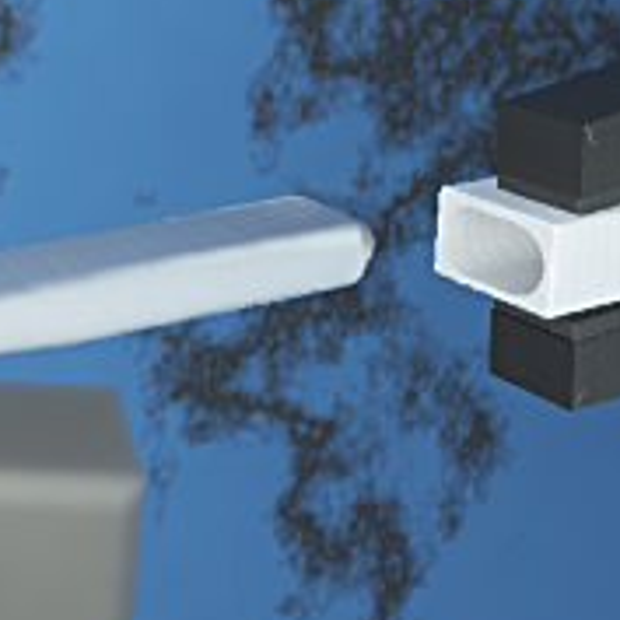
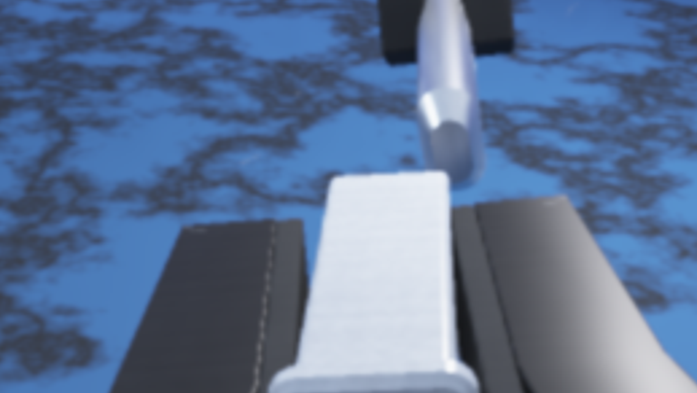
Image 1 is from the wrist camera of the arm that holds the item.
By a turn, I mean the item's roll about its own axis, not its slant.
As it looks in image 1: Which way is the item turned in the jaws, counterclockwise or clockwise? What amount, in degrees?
Clockwise, 3 degrees
